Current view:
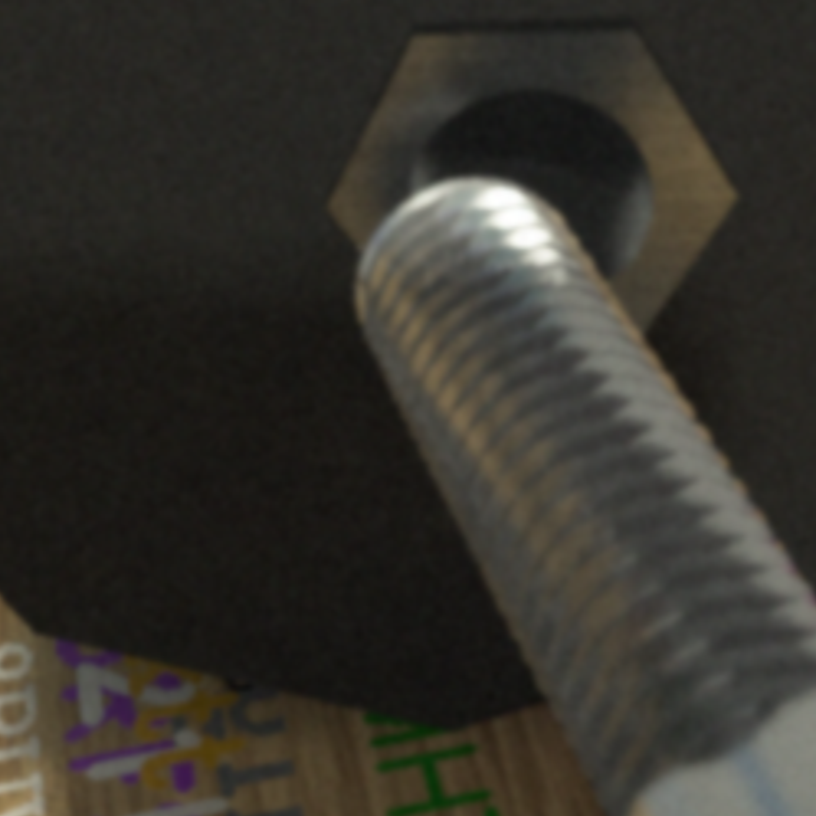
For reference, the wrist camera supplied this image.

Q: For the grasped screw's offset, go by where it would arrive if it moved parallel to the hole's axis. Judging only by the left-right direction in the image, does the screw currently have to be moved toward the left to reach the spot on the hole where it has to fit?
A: No
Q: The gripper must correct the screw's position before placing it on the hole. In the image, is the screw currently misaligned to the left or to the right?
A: To the left
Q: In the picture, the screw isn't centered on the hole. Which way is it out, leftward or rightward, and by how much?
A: Leftward, 6.2 mm
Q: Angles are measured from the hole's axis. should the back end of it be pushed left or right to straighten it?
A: left
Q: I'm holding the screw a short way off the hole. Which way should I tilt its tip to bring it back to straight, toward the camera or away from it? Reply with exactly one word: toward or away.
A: toward
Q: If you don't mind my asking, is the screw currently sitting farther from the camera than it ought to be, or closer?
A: farther
